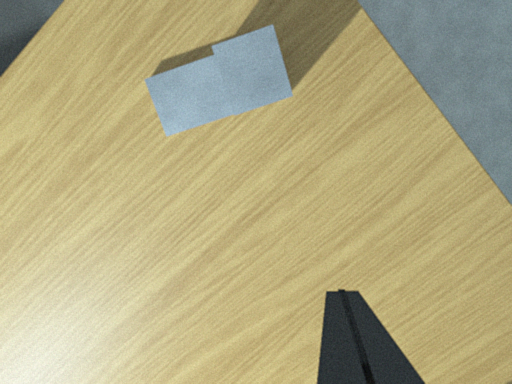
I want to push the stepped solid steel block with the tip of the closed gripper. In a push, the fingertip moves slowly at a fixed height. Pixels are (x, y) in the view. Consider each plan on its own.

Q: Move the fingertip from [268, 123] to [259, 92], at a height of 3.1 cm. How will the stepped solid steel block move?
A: It slides, and turns counterclockwise by about 10° (seen from above).

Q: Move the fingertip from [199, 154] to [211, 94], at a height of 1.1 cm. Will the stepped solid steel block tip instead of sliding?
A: No

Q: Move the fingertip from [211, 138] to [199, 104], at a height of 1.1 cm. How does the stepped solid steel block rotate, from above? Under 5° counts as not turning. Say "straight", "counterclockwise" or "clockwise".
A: clockwise

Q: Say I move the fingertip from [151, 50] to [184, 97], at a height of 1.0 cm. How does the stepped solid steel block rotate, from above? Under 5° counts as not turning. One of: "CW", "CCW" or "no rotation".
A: CCW

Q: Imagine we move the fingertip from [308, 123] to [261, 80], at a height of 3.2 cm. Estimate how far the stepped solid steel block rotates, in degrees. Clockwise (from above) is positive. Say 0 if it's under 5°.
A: -18

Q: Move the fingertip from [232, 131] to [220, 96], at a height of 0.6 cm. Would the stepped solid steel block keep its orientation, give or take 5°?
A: No

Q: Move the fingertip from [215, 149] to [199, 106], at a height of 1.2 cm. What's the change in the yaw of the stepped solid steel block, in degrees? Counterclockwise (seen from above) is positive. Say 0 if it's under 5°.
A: -18

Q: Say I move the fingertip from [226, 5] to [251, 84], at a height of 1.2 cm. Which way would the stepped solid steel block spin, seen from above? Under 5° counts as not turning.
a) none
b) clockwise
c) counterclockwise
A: b
